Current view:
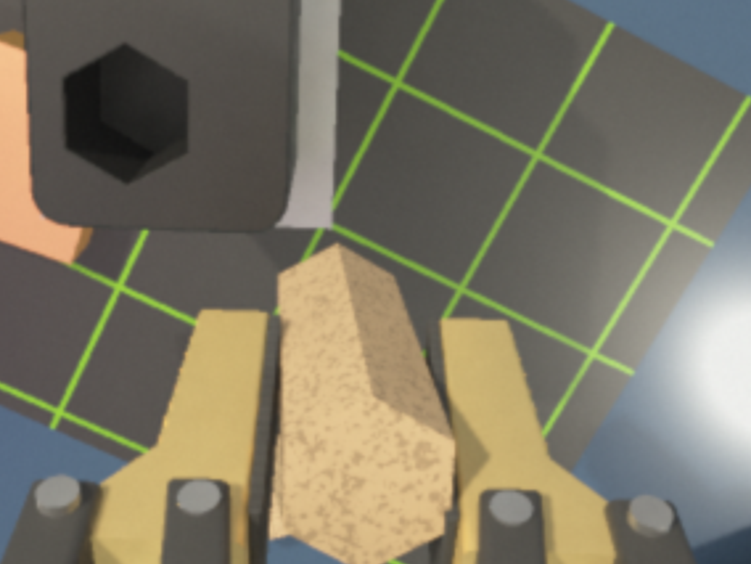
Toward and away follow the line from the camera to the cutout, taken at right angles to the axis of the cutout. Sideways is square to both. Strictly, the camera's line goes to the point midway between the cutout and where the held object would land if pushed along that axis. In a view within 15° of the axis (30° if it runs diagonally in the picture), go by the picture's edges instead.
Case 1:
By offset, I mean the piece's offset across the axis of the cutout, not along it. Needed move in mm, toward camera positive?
15.7 mm

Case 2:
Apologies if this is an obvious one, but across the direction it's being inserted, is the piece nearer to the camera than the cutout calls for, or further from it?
further

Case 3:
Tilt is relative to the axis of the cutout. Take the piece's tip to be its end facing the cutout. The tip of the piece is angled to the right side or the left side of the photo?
It is angled to the left side.

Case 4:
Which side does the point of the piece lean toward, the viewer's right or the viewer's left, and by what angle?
The viewer's left, 3°

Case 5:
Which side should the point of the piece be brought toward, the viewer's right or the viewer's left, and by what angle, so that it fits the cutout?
The viewer's right, 3°

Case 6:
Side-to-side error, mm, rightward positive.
42.1 mm

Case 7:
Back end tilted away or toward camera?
toward
